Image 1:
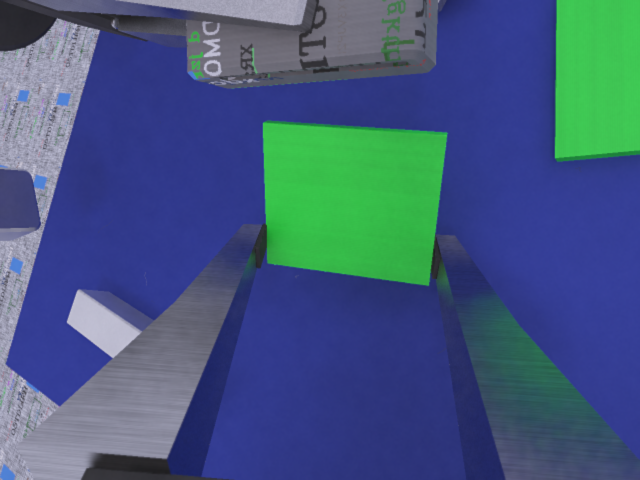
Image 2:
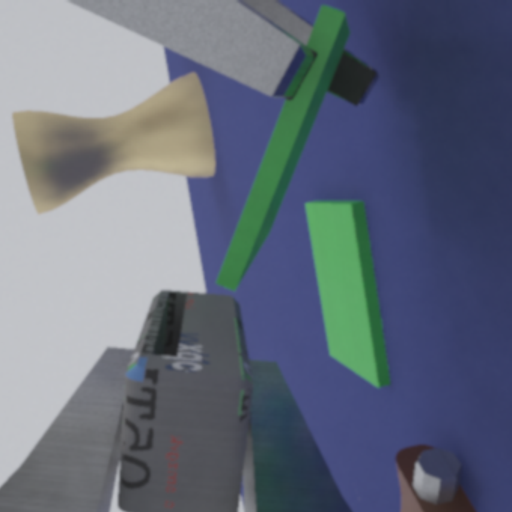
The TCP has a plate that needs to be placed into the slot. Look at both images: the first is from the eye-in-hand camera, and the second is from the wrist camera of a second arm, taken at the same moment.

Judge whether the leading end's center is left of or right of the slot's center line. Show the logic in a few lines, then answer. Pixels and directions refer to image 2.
Leading end at (246, 255), slot at (172, 318)
Gap along the axis ≈ 14.6 mm
Pushed straight in, it lands at (239, 316)
Its miss has a component of 66.8 px right
Scale that way ≈ 4.33 px/mm
Offset = 66.8 / 4.33 = 15.4 mm
Answer: right

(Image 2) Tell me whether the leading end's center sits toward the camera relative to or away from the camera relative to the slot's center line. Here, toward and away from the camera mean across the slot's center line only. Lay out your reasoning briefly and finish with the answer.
Image 2: leading end at (246, 255), slot at (172, 318)
Image 1: leading end at (352, 127), slot at (308, 72)
Let g be the gap along the axis, d the offset away from image 2's camera, and s the offset to the right in image 2
s ≈ 15.4 mm
In image 2 it looks 15.9 mm out along the axis: 0.97 g + 0.24 d - 0.01 s = 15.9
In image 1 it looks 13.9 mm across the axis (right is positive): 0.91 d + 0.42 s = 13.9
Solving: g = 14.5 mm, d = 8.2 mm
Answer: away

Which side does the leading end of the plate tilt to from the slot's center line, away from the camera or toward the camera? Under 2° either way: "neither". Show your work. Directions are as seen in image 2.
If it were straight, the plate would be seen about 82° from end-on
It's seen about 75° from end-on
Its rear end leans 82 - 75 = 7° toward the camera, so its leading end points away from the camera
Answer: away

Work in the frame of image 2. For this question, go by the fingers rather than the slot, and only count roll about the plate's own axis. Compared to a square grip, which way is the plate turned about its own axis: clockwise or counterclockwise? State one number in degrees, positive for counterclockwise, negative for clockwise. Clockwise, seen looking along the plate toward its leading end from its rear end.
11

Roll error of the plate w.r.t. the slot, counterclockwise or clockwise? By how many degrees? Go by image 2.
clockwise, 10°

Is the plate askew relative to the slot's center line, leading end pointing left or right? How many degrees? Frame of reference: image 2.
left, 15°
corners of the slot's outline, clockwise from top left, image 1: (218, 78), (406, 61), (411, 65), (227, 81)
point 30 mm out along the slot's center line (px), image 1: (308, 176)
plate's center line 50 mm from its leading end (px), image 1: (346, 268)
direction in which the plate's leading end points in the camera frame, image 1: [0.02, -0.91, -0.41]
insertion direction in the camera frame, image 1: [0.00, -0.99, -0.14]
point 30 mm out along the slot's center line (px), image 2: (183, 183)
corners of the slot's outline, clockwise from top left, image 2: (168, 291), (187, 293), (177, 357), (151, 354)
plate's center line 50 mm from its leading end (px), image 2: (336, 28)
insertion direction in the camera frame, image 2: [-0.07, 0.95, 0.30]
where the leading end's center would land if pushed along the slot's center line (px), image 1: (352, 79)

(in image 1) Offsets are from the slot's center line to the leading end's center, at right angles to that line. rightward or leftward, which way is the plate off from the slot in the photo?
rightward

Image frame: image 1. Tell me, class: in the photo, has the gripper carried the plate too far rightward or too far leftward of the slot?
It has carried it too far rightward.
